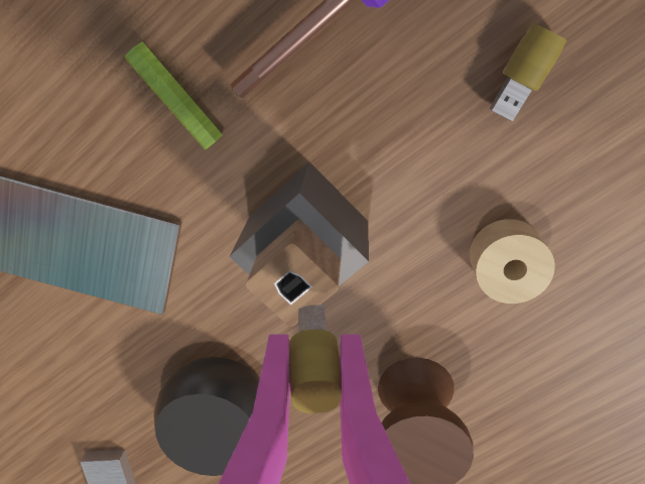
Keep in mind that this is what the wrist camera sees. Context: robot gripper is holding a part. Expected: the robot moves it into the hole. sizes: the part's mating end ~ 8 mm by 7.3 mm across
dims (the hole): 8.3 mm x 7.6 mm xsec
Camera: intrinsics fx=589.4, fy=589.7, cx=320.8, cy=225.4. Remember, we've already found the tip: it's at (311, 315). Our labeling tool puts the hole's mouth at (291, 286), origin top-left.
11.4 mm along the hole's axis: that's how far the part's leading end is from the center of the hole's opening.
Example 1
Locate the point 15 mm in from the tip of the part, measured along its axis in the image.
(313, 353)

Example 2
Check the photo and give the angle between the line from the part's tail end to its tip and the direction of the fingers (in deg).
3°

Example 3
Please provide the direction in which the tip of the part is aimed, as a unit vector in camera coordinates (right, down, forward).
[-0.06, -0.54, 0.84]

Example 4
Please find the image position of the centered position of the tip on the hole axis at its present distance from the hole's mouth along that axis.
(287, 305)

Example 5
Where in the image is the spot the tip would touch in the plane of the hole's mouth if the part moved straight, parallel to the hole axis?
(314, 295)

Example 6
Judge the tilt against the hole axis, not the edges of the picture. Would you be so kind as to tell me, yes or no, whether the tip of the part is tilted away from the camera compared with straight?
No

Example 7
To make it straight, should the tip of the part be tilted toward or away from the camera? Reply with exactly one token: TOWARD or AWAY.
AWAY

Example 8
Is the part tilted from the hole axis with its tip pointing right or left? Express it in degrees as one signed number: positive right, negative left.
-9

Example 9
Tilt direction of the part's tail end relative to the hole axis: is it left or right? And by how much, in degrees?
Right, 9°

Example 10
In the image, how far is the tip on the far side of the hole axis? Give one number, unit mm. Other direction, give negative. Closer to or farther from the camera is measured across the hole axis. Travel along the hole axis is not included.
1.5

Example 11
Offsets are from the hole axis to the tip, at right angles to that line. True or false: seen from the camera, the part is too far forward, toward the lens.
False

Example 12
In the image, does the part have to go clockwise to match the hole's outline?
Yes.

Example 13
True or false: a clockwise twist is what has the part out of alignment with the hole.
False
